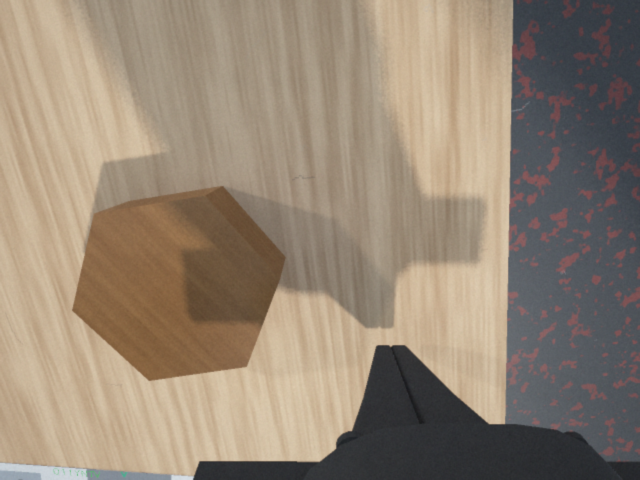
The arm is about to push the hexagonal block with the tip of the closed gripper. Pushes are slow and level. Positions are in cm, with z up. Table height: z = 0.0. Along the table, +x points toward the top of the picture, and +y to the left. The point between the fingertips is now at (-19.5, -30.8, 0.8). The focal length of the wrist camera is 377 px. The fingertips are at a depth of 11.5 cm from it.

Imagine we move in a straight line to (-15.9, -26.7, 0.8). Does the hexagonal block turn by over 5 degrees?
Yes.
